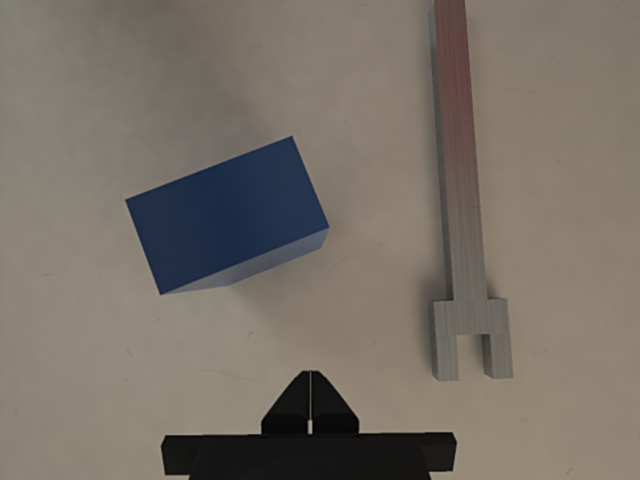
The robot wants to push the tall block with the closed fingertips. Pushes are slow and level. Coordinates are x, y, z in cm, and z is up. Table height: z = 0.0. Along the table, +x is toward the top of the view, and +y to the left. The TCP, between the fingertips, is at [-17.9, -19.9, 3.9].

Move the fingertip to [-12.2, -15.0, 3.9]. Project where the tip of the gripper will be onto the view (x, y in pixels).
[214, 260]

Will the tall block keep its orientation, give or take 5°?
No

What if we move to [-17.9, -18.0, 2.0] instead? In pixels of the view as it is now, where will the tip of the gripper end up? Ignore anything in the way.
[275, 364]

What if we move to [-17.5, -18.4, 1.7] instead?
[284, 357]

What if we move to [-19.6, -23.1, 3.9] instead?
[375, 409]

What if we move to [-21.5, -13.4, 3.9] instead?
[176, 450]
